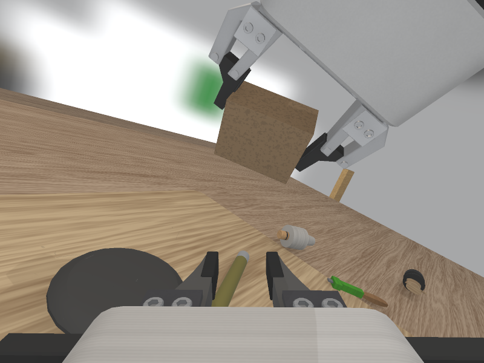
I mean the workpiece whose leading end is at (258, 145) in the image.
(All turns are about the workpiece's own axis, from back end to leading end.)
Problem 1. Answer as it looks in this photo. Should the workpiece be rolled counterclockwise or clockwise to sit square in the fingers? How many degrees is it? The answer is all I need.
19° clockwise
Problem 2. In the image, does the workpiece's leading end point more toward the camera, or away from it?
toward
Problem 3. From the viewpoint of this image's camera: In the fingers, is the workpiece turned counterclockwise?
yes
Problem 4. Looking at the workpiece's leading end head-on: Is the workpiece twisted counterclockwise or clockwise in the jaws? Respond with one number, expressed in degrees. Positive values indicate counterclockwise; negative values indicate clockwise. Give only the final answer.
+19
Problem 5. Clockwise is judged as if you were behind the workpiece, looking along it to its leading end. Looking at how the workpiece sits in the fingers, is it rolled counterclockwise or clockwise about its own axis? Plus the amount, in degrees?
19° clockwise
